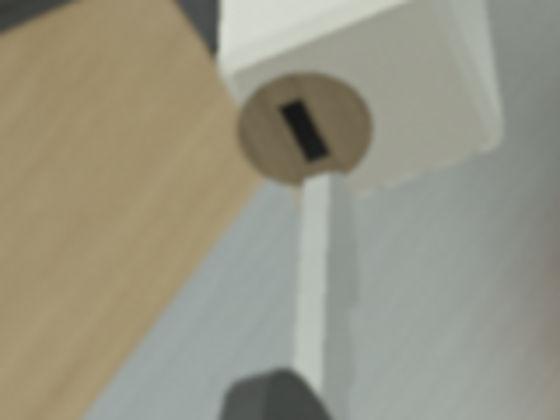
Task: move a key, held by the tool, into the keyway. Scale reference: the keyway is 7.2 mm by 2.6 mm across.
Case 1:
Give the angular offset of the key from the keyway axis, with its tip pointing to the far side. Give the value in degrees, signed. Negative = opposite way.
-1
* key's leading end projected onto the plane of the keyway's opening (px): (331, 109)
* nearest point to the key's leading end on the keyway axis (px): (305, 207)

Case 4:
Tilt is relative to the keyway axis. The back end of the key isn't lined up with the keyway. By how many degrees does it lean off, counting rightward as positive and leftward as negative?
-2°
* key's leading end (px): (333, 185)
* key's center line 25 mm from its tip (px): (326, 388)

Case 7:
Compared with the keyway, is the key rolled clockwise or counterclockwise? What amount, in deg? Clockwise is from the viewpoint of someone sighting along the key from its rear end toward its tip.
clockwise, 1°
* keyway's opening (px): (304, 131)
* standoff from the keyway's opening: 11.4 mm

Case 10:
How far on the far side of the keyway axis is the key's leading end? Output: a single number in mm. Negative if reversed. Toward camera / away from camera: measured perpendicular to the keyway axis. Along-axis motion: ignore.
-2.3

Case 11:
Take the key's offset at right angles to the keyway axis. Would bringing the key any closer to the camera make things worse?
Yes

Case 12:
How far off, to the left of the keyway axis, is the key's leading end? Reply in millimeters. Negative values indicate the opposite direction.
-2.5

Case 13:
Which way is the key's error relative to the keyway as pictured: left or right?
Right
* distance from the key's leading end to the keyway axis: 3.4 mm
